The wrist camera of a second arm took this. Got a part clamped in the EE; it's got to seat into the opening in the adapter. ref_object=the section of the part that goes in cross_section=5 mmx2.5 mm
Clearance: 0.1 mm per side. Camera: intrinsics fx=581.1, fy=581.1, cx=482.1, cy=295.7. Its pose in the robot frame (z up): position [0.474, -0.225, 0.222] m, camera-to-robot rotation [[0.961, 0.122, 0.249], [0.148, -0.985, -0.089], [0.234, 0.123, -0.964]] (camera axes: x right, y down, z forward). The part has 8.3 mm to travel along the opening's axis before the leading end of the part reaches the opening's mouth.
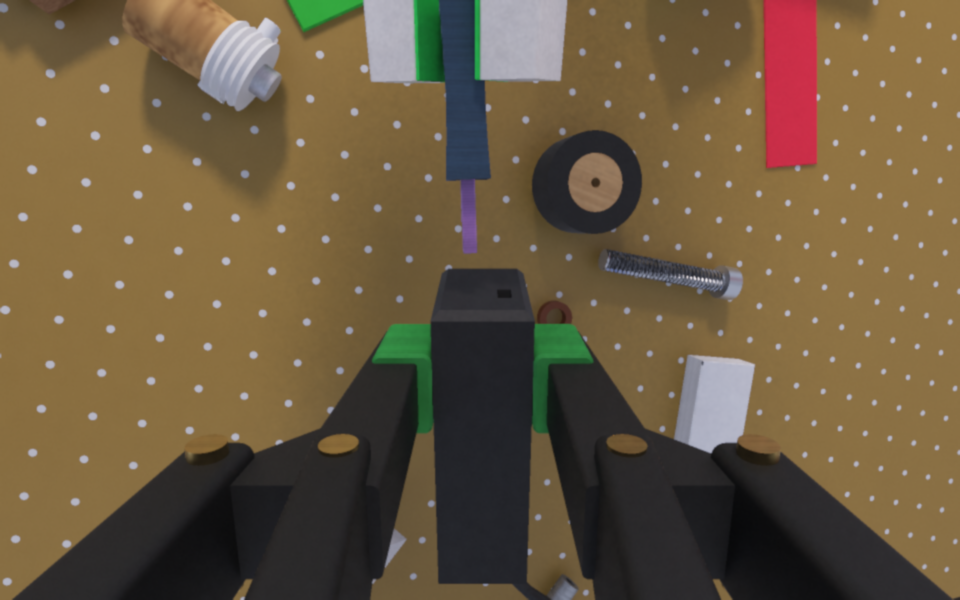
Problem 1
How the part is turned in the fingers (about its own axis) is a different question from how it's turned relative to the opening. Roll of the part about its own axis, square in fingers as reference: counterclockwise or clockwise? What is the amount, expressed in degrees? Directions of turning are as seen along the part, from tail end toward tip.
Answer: counterclockwise, 30 deg
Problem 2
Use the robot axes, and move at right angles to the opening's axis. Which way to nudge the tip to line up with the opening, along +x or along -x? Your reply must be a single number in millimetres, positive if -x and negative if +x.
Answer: -6.3
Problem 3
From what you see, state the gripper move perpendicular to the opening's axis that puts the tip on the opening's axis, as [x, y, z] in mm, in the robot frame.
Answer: [6.3, 1.1, 0.7]
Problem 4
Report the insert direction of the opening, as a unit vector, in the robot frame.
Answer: [0.19, -0.96, -0.19]
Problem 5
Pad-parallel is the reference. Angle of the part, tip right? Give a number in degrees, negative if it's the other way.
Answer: +5
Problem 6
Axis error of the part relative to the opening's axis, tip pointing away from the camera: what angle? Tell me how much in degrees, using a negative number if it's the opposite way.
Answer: -8
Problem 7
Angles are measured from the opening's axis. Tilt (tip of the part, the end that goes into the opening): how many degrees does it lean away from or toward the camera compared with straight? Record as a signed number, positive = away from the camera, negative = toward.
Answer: -8°
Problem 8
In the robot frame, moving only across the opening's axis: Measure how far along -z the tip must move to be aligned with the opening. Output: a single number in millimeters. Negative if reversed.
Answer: -0.7
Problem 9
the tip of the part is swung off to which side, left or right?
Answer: right
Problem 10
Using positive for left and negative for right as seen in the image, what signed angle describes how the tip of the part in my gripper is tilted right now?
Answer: -2°
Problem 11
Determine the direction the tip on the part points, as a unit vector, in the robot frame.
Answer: [0.19, -0.98, -0.04]
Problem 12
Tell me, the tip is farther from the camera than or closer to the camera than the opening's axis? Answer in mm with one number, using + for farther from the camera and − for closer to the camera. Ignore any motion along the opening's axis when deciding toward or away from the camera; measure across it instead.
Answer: -0.9
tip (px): (469, 251)
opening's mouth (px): (504, 293)
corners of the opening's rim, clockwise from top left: (496, 289), (511, 289), (512, 298), (497, 298)
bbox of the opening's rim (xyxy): [496, 289, 512, 298]
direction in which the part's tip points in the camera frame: [0.03, 0.98, 0.18]
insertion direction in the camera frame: [0.00, 0.95, 0.32]
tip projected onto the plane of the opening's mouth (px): (470, 294)
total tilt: 9 deg
